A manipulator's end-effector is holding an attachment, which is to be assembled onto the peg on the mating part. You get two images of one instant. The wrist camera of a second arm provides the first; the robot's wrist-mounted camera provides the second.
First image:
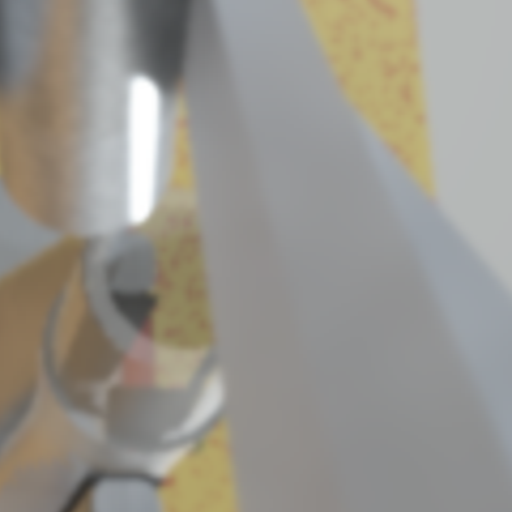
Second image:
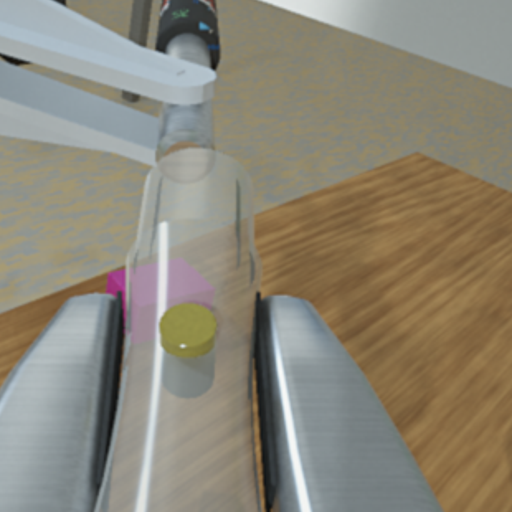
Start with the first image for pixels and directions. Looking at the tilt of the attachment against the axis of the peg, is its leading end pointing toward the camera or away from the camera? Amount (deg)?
Away, 3°
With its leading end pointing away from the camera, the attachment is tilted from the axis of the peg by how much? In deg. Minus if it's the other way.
3
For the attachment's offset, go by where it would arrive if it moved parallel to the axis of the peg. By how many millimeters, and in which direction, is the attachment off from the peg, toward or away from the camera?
3.4 mm away from the camera
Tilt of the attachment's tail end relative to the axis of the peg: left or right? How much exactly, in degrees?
Left, 9°
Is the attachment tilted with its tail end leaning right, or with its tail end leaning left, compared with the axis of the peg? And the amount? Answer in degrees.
Left, 9°
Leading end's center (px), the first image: (180,275)
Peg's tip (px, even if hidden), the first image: (85,164)
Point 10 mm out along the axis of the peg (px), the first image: (85,218)
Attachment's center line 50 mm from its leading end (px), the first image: (93,448)
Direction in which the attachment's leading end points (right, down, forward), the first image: [0.16, -0.57, -0.80]
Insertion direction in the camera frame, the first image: [0.00, -0.55, -0.84]
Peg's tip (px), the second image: (185,161)
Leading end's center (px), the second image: (199,192)
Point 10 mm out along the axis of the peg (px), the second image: (184,183)
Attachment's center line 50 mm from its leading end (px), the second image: (182,451)
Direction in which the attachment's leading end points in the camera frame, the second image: [0.04, -0.71, 0.70]
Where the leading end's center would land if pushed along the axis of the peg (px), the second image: (198,122)
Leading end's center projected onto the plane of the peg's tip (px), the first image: (200,133)
